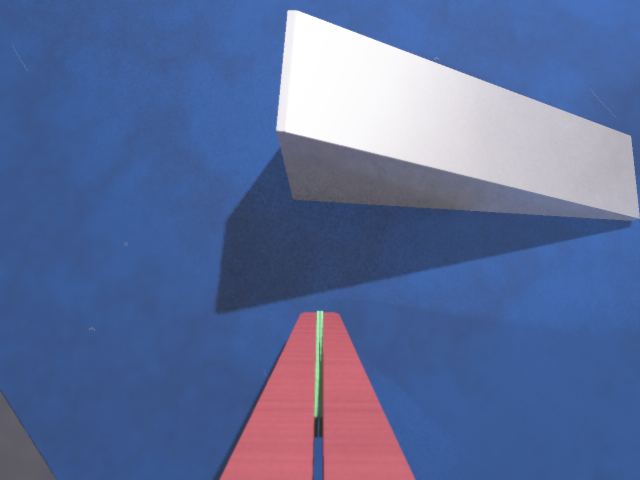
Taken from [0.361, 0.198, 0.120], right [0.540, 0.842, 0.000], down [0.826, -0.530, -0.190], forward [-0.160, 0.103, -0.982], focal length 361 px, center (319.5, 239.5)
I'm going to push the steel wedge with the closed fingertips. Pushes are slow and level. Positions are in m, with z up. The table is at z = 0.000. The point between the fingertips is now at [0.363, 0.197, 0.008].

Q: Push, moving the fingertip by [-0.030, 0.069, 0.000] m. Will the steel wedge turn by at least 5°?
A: No.
